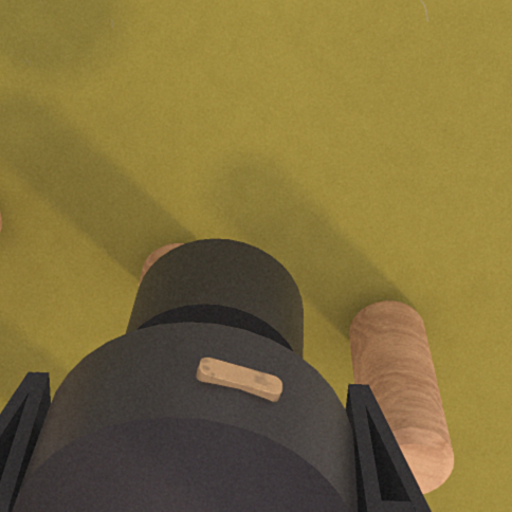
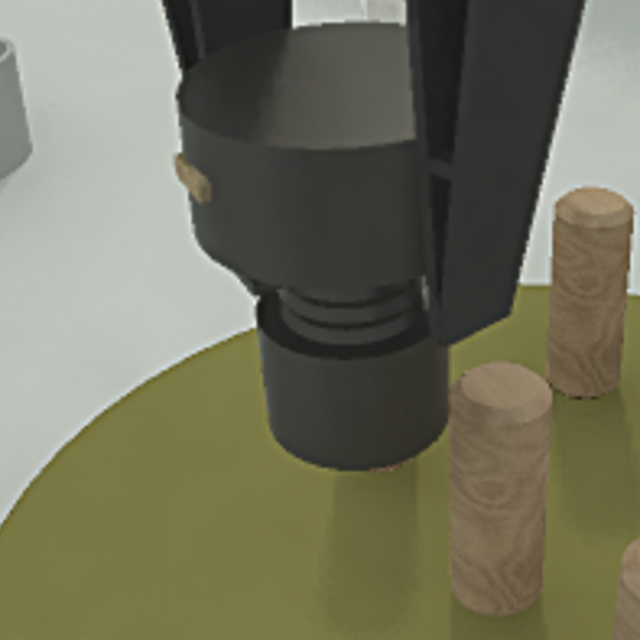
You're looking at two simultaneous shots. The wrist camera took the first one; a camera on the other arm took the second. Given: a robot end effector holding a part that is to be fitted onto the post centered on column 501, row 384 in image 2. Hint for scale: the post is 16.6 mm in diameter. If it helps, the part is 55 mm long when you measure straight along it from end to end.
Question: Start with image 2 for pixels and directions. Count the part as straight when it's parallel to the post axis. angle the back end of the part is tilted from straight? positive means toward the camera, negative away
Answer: +2°
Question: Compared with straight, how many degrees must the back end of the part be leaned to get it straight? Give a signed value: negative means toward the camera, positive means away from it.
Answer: +2°
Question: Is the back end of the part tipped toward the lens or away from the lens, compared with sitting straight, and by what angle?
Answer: Toward the lens, 2°
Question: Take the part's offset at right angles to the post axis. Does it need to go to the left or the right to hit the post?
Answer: right
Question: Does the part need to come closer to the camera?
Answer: No.
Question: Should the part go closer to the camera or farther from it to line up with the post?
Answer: Farther
